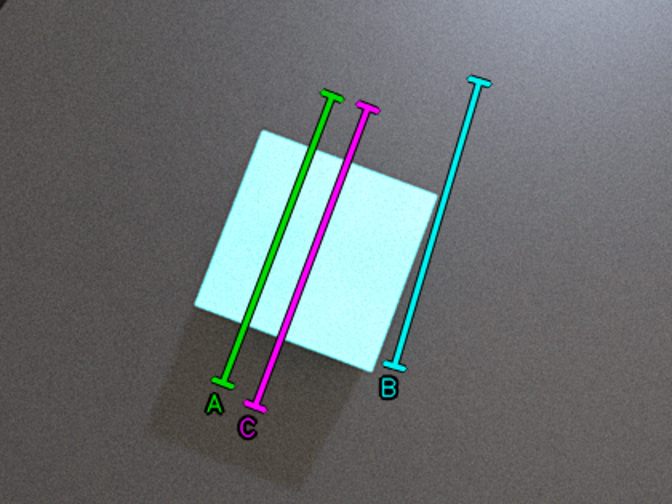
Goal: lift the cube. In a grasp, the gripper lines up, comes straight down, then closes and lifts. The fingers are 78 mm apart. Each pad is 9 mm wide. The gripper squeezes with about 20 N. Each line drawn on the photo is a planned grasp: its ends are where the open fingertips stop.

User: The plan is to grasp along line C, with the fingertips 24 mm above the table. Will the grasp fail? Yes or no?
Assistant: No
